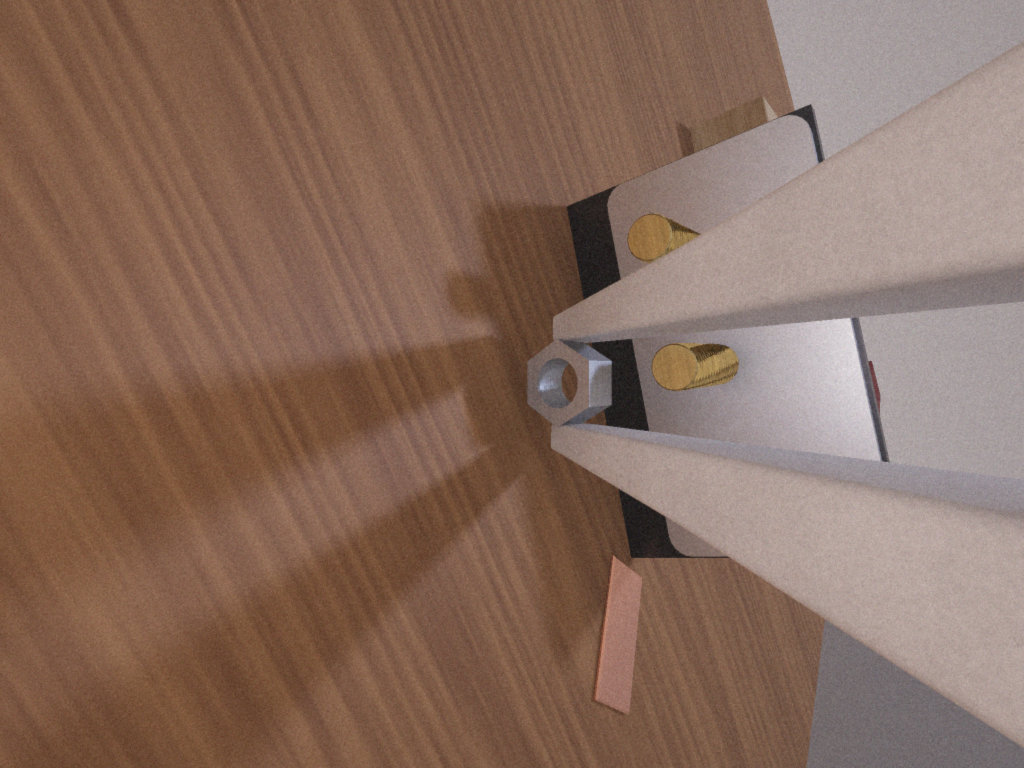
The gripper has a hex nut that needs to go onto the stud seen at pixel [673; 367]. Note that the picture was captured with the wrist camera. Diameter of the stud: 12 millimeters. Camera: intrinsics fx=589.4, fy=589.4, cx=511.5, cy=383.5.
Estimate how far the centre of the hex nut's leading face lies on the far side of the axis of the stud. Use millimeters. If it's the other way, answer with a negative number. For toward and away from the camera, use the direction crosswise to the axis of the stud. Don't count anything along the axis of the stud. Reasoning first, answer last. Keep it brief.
Leading end at (580, 382), stud at (673, 367)
Gap along the axis ≈ 3.1 mm
Pushed straight on, it lands at (586, 381)
Its miss has a component of 87.9 px away from the camera
Scale that way ≈ 3.62 px/mm
Offset = 87.9 / 3.62 = 24.3 mm
So: +24.3
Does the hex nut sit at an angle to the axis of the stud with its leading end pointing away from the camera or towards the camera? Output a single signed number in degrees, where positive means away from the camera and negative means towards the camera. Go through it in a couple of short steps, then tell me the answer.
Leading end at (580, 382)
10 mm back along its center line: (557, 383)
If it were straight, that would be at (560, 384)
The difference has a component of 3.2 px away from the camera
At about 3.41 px/mm, that's 3.2 / 3.41 = 0.9 mm
Its rear end leans asin(0.9 / 10) = 5° that way, so its leading end points towards the camera
So: -5
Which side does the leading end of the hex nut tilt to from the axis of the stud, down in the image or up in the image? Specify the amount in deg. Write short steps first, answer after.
Leading end at (580, 382)
10 mm back along its center line: (557, 383)
If it were straight, that would be at (560, 384)
The difference has a component of 1.3 px up in the image
At about 4.0 px/mm, that's 1.3 / 4.0 = 0.3 mm
Its rear end leans asin(0.3 / 10) = 2° that way, so its leading end points down in the image
So: Down, 2°
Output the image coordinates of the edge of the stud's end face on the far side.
(651, 369)
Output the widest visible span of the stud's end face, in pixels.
47 px
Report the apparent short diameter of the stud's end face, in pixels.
46 px
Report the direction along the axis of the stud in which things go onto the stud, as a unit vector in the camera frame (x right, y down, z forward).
[0.59, -0.05, 0.81]
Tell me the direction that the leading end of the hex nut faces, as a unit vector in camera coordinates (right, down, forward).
[0.66, -0.02, 0.75]
